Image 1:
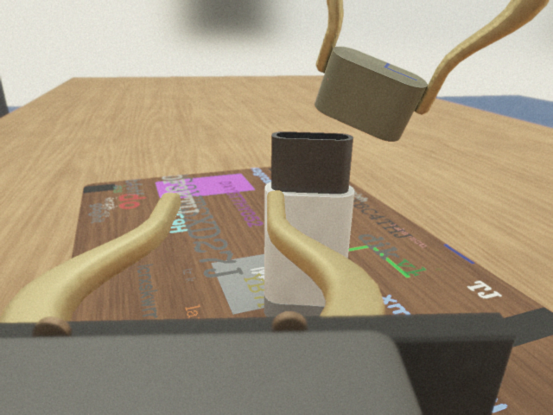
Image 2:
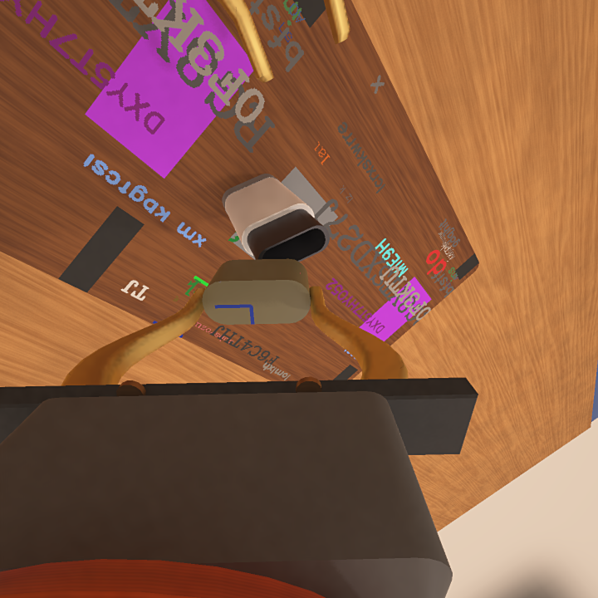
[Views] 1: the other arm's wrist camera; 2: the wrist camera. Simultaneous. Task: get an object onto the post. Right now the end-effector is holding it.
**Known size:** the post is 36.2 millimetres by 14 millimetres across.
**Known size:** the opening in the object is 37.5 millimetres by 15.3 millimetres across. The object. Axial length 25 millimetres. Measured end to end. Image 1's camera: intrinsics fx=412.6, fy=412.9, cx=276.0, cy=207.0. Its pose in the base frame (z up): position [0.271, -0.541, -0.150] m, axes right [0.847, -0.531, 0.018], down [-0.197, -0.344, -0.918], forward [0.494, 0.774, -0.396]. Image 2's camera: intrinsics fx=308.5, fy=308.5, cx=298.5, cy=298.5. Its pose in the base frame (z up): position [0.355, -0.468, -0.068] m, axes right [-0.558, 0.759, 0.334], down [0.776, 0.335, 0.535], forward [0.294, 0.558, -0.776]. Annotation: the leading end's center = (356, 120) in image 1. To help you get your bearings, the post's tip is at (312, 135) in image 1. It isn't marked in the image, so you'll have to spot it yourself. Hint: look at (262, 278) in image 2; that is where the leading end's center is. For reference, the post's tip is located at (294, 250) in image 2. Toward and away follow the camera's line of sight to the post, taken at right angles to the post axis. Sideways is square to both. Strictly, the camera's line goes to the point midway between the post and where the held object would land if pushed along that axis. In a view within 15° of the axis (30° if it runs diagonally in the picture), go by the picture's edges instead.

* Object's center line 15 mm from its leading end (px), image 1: (370, 88)
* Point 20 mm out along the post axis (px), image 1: (314, 89)
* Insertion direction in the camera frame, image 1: [-0.02, 0.92, 0.40]
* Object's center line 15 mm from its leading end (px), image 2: (259, 292)
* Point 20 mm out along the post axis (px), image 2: (310, 269)
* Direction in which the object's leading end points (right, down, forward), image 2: [-0.02, -0.43, 0.90]
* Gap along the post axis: 7.0 mm
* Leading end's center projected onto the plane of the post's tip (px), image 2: (258, 271)
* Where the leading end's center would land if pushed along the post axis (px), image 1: (355, 135)
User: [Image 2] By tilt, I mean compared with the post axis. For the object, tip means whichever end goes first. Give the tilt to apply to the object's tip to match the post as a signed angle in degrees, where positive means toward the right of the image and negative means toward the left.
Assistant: -12°
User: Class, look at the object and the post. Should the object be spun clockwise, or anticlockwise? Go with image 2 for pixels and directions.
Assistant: anticlockwise
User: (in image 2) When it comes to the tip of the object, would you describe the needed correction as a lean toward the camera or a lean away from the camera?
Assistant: Toward
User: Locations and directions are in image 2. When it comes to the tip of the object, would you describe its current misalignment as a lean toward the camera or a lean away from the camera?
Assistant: Away
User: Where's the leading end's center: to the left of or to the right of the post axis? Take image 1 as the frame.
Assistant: Right
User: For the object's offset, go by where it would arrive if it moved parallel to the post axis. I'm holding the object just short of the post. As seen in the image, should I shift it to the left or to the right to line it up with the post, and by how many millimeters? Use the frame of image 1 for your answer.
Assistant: To the left, 19.0 mm
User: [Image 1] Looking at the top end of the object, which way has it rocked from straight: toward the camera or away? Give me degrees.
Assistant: Toward the camera, 14°
